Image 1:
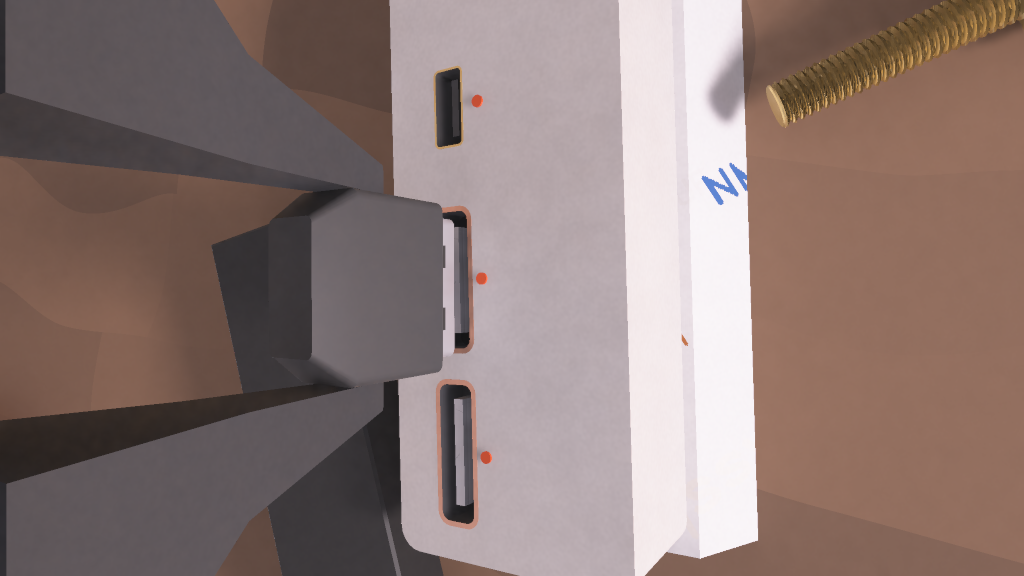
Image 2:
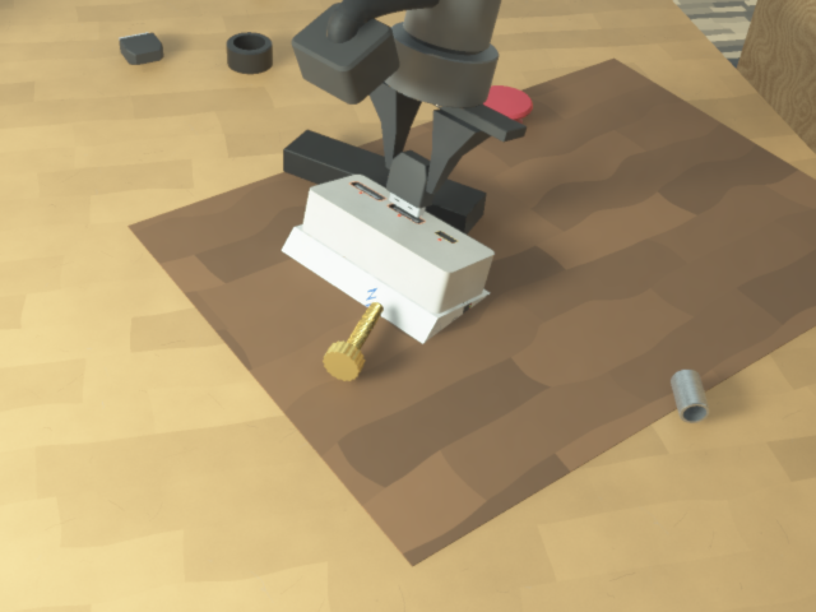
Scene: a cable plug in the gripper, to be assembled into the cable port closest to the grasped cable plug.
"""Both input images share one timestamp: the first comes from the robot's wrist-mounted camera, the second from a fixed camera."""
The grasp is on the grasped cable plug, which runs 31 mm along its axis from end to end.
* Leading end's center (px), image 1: [440, 287]
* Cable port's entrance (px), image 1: [452, 279]
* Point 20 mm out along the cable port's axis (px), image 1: [368, 278]
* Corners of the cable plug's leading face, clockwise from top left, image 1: [426, 221], [455, 219], [455, 356], [426, 354]
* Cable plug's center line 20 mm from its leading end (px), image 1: [351, 287]
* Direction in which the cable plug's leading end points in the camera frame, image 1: [0.53, 0.00, 0.85]
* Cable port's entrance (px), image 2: [406, 213]
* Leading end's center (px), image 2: [405, 207]
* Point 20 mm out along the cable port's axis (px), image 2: [414, 181]
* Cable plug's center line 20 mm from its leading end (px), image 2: [413, 175]
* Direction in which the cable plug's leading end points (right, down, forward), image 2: [-0.22, 0.83, 0.51]
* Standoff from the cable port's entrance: 2.8 mm
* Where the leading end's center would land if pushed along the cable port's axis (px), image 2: [404, 212]
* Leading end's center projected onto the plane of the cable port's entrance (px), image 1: [450, 287]

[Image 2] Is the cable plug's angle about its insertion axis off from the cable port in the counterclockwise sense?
No.

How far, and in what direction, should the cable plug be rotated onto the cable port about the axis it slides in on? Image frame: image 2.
2 degrees counterclockwise

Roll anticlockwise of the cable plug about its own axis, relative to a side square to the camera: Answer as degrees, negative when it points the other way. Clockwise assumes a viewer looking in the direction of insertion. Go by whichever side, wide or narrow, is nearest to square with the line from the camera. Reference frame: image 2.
-36

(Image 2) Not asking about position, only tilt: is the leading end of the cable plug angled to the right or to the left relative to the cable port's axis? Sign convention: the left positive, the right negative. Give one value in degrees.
0
